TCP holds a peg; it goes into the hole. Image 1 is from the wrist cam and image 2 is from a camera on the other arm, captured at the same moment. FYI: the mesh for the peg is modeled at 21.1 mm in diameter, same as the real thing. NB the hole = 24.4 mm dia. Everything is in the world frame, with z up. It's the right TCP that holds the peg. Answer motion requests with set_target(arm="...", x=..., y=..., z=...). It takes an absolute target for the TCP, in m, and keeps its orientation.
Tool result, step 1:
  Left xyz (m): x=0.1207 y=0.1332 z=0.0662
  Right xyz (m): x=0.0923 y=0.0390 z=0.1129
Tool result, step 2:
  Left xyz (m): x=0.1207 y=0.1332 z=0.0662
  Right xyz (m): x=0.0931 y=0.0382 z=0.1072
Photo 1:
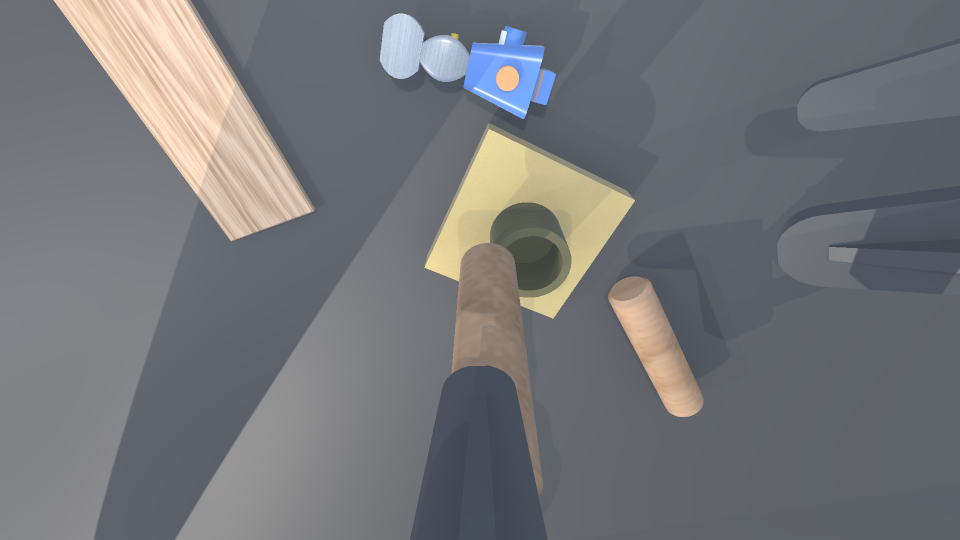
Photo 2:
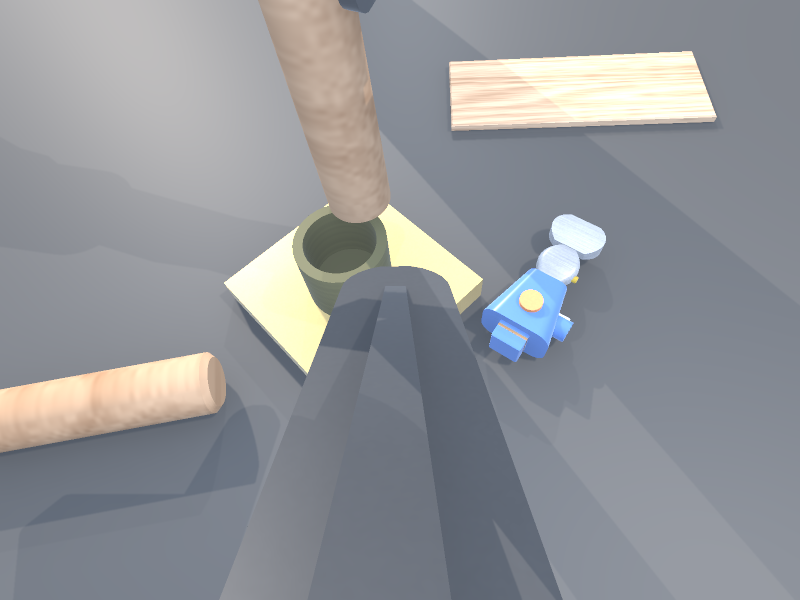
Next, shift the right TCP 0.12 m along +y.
set_target(arm="right", x=0.0931, y=0.1582, z=0.1072)
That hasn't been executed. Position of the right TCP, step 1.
x=0.0923 y=0.0390 z=0.1129
